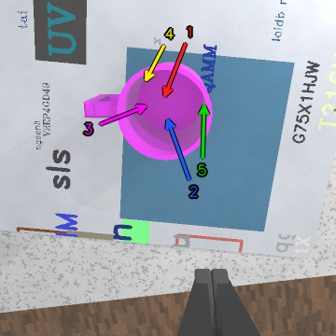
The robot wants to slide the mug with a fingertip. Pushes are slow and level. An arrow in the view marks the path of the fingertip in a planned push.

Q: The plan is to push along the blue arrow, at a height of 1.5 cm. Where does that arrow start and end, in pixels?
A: From (189, 179) to (167, 120)

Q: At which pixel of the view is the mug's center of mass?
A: (160, 104)

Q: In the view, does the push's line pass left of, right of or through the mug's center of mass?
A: Through it

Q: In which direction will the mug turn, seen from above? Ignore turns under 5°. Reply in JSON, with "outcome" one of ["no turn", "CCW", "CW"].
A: {"outcome": "no turn"}
